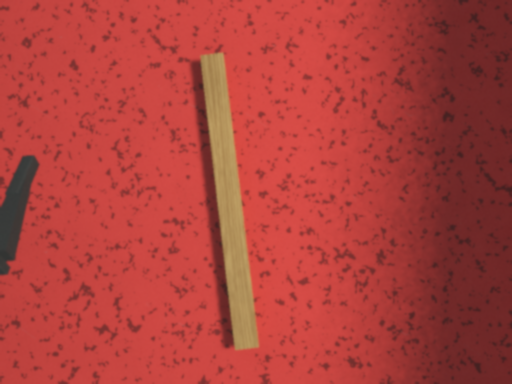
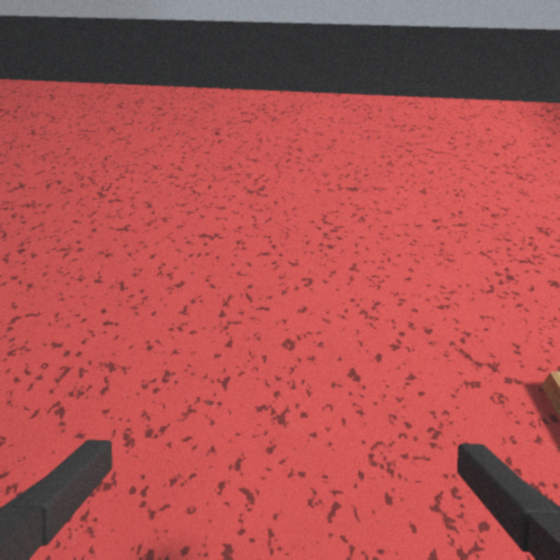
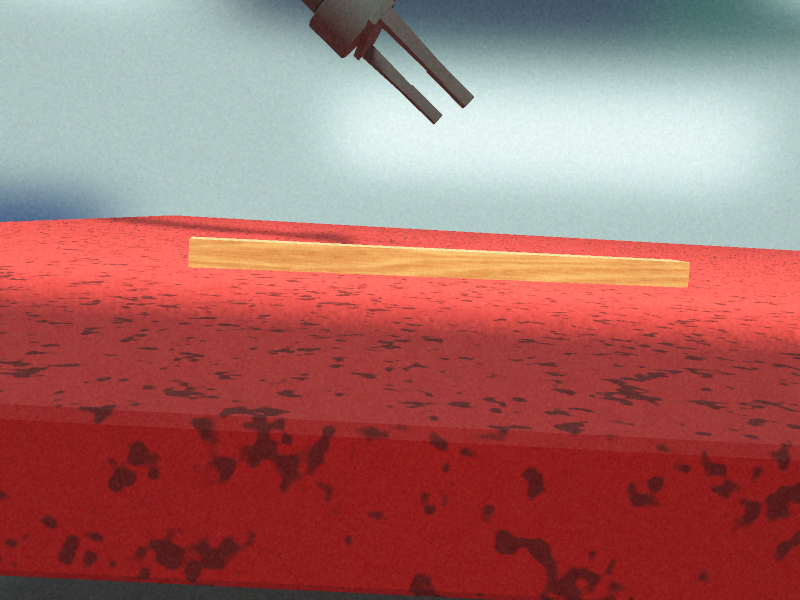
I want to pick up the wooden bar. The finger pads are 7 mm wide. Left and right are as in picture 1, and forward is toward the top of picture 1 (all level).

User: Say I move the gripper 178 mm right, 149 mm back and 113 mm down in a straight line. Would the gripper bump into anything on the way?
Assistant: Yes
